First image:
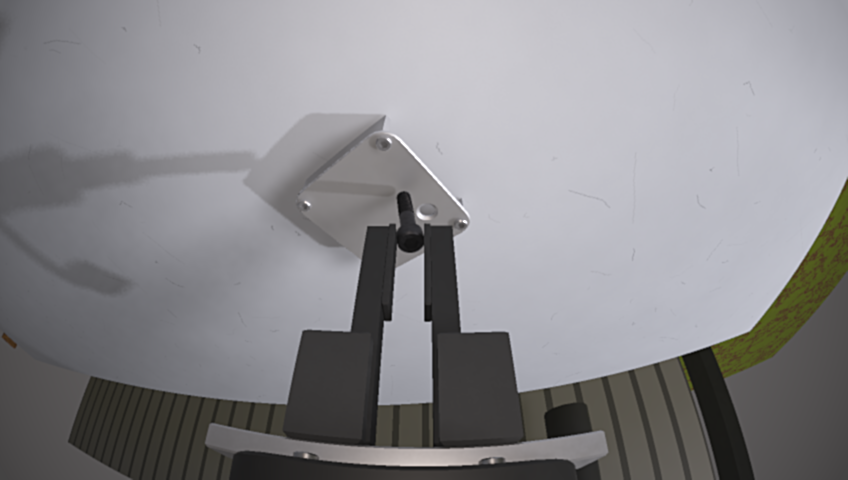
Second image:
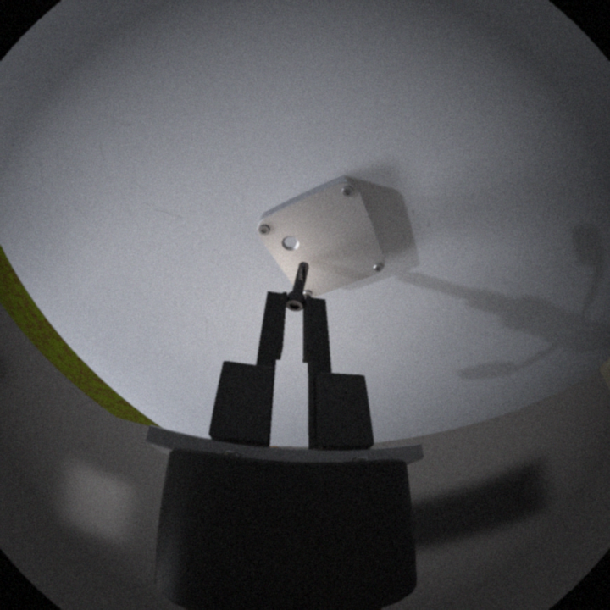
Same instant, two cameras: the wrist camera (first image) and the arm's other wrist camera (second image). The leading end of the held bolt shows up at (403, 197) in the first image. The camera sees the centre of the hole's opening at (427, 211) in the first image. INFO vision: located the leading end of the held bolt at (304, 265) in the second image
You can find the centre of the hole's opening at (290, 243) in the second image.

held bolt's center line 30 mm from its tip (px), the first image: (411, 242)
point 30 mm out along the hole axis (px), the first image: (427, 263)
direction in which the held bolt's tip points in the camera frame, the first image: [-0.13, -0.61, 0.79]
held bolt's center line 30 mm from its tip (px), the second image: (294, 305)
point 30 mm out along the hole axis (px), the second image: (287, 276)
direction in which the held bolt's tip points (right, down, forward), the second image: [0.15, -0.74, 0.65]
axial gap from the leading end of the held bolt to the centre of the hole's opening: 3.8 mm
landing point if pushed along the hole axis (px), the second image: (304, 261)
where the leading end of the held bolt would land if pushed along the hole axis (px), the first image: (404, 191)
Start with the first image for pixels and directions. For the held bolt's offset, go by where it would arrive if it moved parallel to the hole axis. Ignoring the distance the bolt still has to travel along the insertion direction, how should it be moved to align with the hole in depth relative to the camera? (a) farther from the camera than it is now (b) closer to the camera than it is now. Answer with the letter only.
a
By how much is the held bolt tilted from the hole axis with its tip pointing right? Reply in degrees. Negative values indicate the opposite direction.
-7
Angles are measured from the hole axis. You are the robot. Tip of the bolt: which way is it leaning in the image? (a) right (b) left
b
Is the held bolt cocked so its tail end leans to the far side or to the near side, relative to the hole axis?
near side
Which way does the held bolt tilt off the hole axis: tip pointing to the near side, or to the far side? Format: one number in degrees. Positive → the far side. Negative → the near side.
7
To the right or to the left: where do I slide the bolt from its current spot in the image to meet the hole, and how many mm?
To the right, 10.1 mm
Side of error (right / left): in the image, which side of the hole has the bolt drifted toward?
Left
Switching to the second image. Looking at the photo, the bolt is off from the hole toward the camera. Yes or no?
No
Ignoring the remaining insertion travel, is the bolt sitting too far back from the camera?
Yes.
